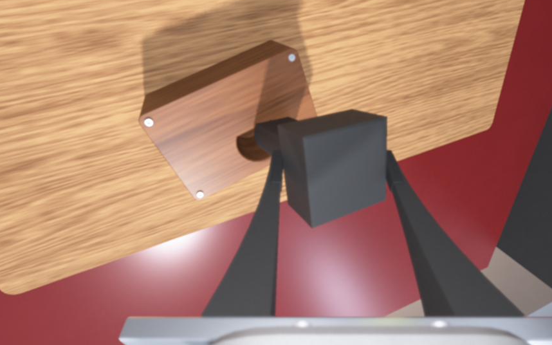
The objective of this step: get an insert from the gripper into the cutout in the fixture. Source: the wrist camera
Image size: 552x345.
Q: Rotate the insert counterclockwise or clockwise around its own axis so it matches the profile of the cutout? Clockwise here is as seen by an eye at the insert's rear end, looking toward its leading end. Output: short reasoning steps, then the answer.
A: Across its leading end, its midline runs from (272, 115) to (276, 147)
Matched to the cutout, that would run from (267, 117) to (280, 145)
So it's rolled about 17° clockwise
Final answer: counterclockwise
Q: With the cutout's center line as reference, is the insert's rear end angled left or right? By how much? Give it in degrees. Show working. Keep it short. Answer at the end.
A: Leading end at (274, 131)
50 mm back along its center line: (306, 149)
If it were straight, that would be at (299, 163)
The difference has a component of 7.2 px right
At about 1.62 px/mm, that's 7.2 / 1.62 = 4.4 mm
Its rear end leans asin(4.4 / 50) = 5° that way, so its leading end points left
Final answer: right, 5°
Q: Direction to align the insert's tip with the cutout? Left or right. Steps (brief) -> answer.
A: Leading end at (274, 131), cutout at (259, 140)
Gap along the axis ≈ 2.8 mm
Pushed straight in, it lands at (273, 130)
Its miss has a component of 13.9 px right
Scale that way ≈ 1.33 px/mm
Offset = 13.9 / 1.33 = 10.5 mm
Final answer: left
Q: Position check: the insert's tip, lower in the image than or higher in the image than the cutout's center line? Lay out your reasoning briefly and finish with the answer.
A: Leading end at (274, 131), cutout at (259, 140)
Gap along the axis ≈ 2.8 mm
Pushed straight in, it lands at (273, 130)
Its miss has a component of 8.0 px toward the top of the picture
Scale that way ≈ 1.25 px/mm
Offset = 8.0 / 1.25 = 6.4 mm
Final answer: higher
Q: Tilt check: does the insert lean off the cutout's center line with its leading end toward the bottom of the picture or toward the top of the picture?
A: down
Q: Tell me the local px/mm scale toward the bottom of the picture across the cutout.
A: 1.2
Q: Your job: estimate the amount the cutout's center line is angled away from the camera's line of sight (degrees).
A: 28°
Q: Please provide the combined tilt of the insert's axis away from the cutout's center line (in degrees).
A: 11°
